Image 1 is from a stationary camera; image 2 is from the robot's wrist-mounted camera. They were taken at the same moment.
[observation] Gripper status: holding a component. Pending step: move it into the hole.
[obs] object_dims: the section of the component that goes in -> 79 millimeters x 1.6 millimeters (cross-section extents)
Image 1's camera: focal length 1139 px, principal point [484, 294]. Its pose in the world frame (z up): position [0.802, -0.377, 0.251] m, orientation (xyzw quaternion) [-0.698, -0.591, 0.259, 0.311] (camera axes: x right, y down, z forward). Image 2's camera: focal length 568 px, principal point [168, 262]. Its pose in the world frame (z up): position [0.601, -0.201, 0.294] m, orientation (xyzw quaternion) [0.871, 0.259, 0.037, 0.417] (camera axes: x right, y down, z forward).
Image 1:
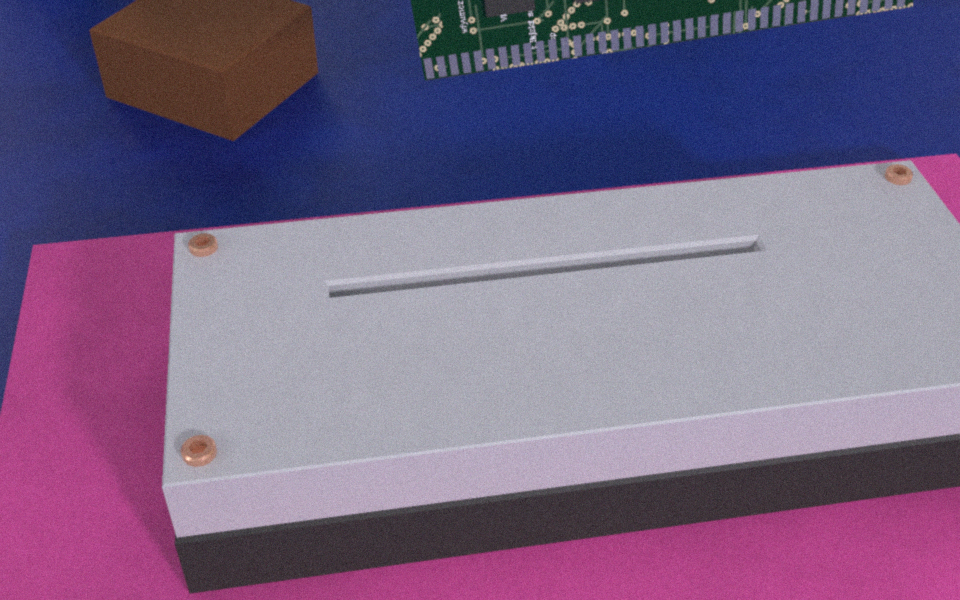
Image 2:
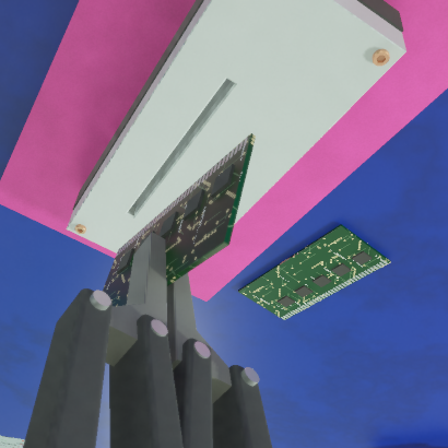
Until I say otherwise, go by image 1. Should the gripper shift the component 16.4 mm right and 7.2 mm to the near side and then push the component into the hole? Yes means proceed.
No. That move goes the wrong way. Tilt the component's rear end 7 deg right, pivoting on its leading end. Twist it 5 deg counterclockwise, as seen from its rear end. Move the component 16.4 mm left and 7.2 mm to the near side. Then guide it straight in.
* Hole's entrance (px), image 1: [549, 265]
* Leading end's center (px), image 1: [666, 42]
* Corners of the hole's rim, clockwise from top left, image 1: [328, 282], [755, 237], [761, 248], [330, 295]
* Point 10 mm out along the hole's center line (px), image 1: [551, 222]
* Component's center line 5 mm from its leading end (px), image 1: [666, 13]
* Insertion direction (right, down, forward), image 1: [-0.01, 0.74, 0.67]
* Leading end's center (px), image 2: [176, 201]
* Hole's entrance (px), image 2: [174, 157]
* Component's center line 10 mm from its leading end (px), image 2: [168, 224]
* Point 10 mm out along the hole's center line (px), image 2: [170, 173]
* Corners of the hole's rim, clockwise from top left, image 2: [226, 79], [234, 84], [133, 216], [127, 213]
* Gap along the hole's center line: 43.3 mm
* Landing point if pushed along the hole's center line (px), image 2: [192, 123]
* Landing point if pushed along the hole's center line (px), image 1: [640, 248]
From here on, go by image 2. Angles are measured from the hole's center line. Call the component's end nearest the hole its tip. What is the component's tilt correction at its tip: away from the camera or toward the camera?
The tip needs 6° away from the camera.
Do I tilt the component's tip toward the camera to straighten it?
No.
